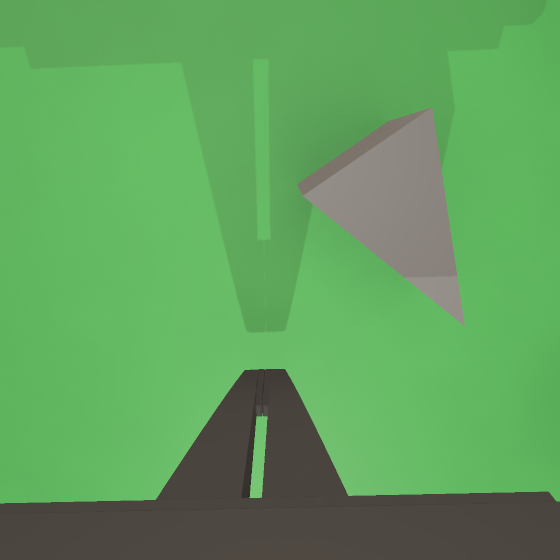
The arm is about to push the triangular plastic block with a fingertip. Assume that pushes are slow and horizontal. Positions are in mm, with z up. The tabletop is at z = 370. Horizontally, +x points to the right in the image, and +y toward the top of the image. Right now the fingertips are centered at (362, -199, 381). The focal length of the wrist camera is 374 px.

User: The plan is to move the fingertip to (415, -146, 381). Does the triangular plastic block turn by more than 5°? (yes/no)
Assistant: yes

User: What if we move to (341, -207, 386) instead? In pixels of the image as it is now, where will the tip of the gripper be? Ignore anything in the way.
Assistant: (214, 396)
